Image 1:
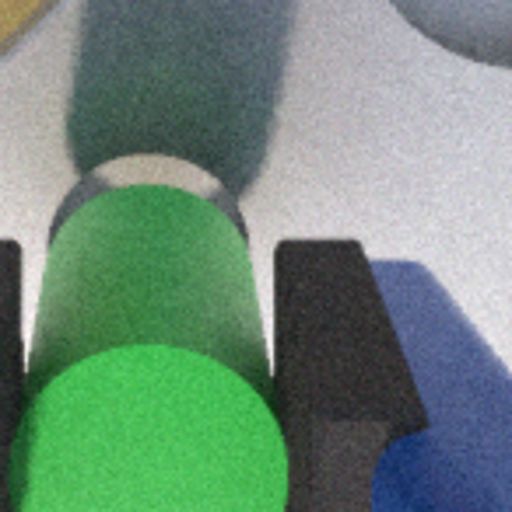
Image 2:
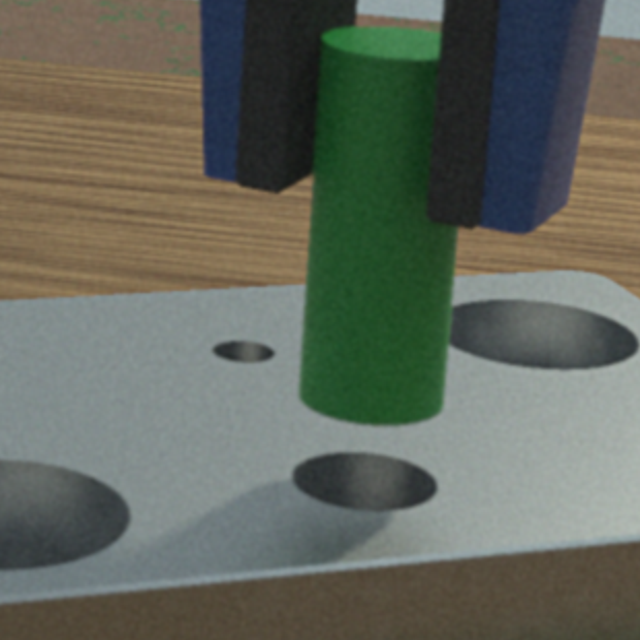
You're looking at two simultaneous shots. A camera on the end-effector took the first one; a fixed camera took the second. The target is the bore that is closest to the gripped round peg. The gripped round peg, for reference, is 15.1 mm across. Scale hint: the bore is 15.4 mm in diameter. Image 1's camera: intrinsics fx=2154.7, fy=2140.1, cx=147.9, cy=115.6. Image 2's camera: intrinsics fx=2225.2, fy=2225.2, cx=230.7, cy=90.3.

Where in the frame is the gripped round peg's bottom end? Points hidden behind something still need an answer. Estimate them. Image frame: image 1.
[148, 286]
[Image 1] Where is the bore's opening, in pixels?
[148, 252]
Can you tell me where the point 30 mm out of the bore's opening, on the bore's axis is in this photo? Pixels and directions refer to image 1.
[148, 378]
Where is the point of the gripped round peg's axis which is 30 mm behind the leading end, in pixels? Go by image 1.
[148, 428]
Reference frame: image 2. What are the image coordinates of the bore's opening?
[364, 480]
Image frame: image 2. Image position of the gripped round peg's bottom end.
[370, 398]
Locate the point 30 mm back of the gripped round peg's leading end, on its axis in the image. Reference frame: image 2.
[392, 118]
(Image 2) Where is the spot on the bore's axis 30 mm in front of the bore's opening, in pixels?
[385, 205]
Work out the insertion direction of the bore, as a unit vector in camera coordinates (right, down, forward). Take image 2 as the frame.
[-0.06, 0.97, 0.23]
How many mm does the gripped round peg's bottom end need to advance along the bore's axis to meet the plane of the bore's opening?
9.2 mm
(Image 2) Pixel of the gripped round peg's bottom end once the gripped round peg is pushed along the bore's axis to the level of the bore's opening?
[364, 480]
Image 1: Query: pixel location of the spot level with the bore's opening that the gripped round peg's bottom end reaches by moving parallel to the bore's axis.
[148, 252]
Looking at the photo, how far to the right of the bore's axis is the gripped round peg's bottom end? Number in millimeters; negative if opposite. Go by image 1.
0.0
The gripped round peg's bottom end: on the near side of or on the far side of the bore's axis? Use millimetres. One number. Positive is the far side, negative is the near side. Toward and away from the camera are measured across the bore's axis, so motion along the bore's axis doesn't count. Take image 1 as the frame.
0.0
